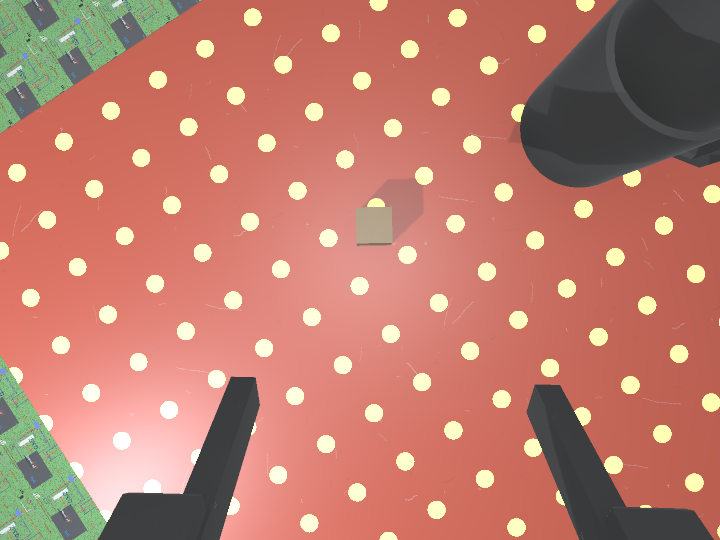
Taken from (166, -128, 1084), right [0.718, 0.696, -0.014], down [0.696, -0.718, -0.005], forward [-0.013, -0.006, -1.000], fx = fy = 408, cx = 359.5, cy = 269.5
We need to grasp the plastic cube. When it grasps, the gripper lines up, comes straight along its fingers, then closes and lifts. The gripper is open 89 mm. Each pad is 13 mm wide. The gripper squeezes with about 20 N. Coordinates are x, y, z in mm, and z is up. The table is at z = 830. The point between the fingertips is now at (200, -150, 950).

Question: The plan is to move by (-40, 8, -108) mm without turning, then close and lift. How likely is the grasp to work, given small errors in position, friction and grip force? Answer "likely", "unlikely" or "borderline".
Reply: unlikely
